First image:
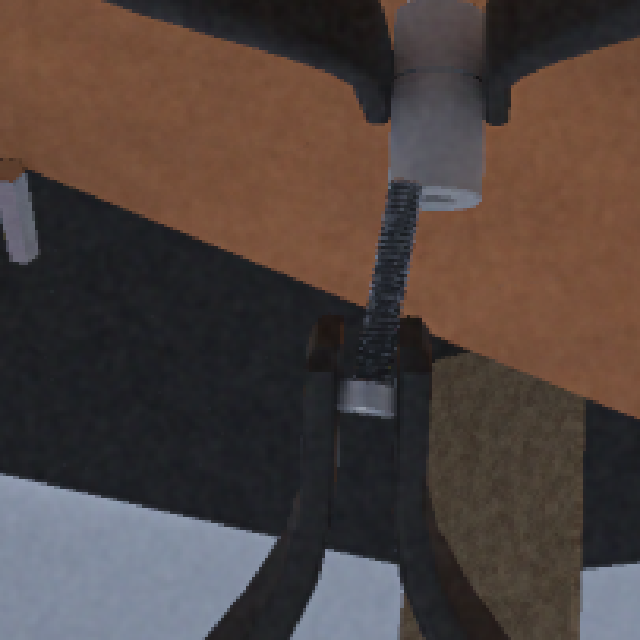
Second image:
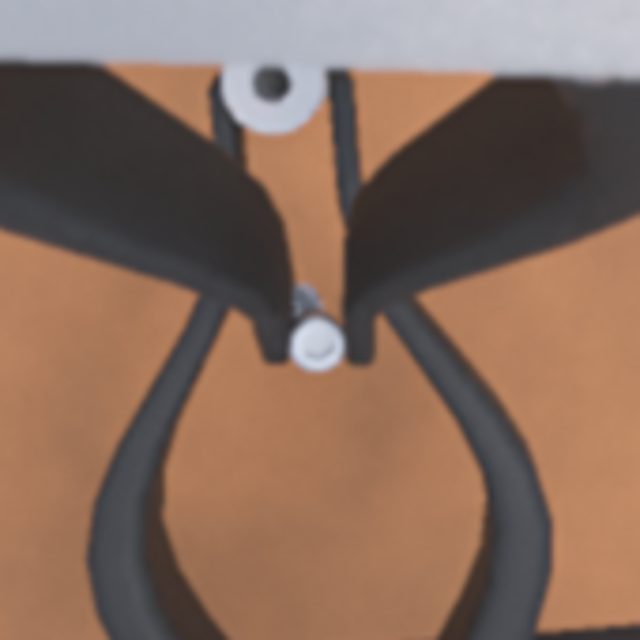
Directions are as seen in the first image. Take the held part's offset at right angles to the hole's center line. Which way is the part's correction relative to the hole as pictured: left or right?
Right
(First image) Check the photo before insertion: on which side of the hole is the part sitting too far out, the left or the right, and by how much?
The left, 3.4 mm
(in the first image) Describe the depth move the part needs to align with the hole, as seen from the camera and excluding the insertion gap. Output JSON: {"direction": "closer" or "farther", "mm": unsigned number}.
{"direction": "farther", "mm": 26.5}
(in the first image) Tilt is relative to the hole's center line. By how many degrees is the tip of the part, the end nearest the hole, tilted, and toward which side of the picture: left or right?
8° to the right
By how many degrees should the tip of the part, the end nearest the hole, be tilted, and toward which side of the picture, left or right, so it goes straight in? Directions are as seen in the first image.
8° to the left
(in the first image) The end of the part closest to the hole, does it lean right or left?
It leans right.
